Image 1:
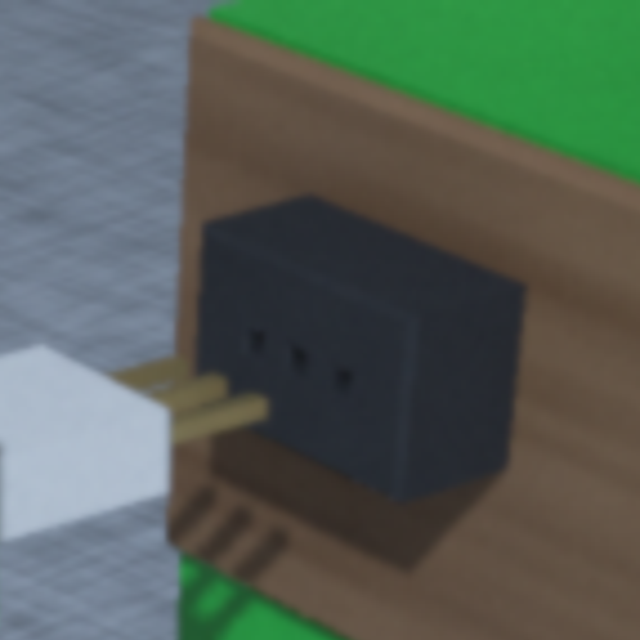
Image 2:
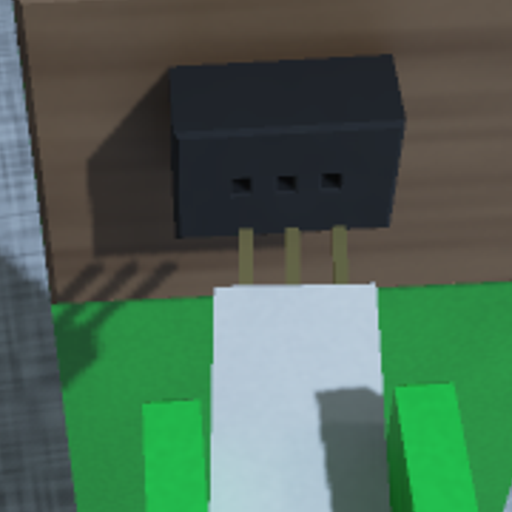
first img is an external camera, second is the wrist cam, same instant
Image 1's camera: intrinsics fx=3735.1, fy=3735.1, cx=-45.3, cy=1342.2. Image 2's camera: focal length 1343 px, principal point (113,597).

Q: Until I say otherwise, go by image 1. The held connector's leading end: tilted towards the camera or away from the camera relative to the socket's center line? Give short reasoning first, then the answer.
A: Leading end at (220,385)
10 mm back along its center line: (67,428)
If it were straight, that would be at (75,428)
The difference has a component of 8.3 px away from the camera
At about 11.21 px/mm, that's 8.3 / 11.21 = 0.7 mm
Its back end leans asin(0.7 / 10) = 4° that way, so its leading end points towards the camera
Answer: towards

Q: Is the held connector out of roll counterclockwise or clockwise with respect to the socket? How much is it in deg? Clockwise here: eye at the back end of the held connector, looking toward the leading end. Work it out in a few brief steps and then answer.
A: Across its leading end, its midline runs from (220,394) to (220,376)
Matched to the socket, that would run from (219,394) to (220,376)
So it's rolled about 2° counterclockwise
Answer: counterclockwise, 2 deg
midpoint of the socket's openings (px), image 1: (295,363)
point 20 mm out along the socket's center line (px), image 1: (7,448)
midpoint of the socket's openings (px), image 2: (286,185)
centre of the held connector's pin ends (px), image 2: (292,233)
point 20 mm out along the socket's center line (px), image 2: (310,376)
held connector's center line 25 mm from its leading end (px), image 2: (297,500)
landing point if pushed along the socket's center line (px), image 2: (286,185)
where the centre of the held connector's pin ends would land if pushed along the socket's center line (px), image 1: (295,363)

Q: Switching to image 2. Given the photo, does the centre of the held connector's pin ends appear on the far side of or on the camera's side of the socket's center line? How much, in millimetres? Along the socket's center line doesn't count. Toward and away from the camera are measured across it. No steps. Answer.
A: 0.0 mm
